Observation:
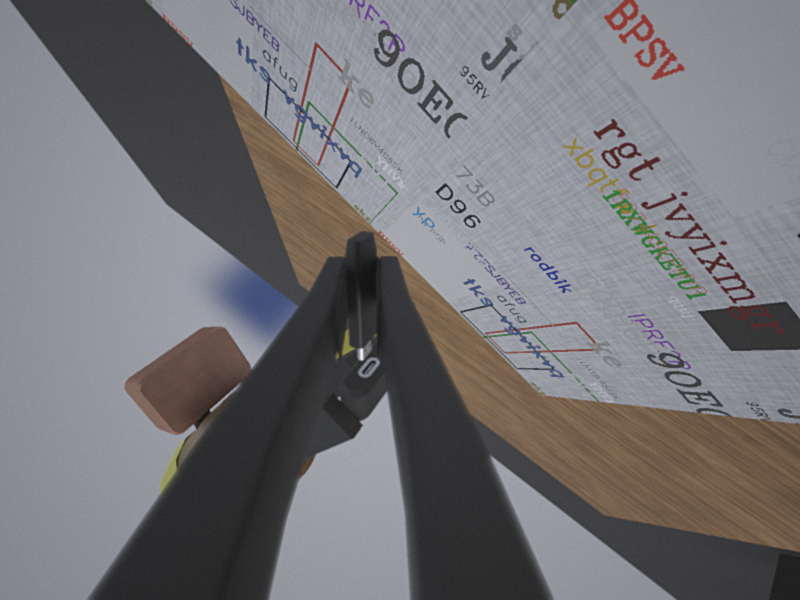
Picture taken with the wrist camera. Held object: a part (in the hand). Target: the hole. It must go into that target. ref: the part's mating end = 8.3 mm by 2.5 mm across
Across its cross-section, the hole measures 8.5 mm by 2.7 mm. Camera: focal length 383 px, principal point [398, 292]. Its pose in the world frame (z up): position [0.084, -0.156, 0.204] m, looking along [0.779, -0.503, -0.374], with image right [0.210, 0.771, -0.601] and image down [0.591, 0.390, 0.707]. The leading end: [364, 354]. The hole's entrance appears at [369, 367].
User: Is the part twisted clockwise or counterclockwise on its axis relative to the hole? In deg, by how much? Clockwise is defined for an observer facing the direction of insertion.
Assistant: 7° counterclockwise

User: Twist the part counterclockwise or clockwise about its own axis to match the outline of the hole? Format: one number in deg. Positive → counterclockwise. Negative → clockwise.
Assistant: -7

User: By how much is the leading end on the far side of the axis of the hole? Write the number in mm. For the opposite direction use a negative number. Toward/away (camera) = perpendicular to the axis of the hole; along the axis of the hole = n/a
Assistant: -2

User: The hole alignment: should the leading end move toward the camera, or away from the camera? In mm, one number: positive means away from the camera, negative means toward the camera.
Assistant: +2

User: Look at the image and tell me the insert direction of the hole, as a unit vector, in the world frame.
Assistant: [0.93, 0.00, 0.37]

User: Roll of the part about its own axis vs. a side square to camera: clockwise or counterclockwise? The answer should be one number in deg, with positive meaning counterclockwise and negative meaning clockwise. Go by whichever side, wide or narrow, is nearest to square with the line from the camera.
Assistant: -27

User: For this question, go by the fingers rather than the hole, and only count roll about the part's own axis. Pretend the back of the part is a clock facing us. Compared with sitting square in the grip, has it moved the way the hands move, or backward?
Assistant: It has moved the way the hands move, 24°.

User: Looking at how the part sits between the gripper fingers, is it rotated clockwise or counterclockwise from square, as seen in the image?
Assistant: Clockwise

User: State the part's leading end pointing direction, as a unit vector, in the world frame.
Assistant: [0.86, 0.13, 0.49]

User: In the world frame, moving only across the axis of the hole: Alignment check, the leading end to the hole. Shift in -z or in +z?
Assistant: -z

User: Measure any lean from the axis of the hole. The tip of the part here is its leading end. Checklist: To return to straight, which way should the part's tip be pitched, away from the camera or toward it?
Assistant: The tip should be pitched 11° away from the camera.

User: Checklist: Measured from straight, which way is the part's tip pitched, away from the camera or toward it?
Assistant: The tip is pitched 11° toward the camera.

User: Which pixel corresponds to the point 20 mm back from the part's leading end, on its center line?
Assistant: [363, 306]

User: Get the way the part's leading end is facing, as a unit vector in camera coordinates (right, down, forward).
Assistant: [-0.01, 0.90, 0.43]

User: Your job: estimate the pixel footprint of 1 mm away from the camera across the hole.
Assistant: 1.9

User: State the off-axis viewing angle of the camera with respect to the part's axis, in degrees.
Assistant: 56

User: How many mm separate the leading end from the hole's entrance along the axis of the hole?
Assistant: 9 mm

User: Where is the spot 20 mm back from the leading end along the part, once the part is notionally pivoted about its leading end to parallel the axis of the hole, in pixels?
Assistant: [363, 312]

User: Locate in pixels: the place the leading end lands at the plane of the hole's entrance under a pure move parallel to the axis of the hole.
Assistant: [365, 371]
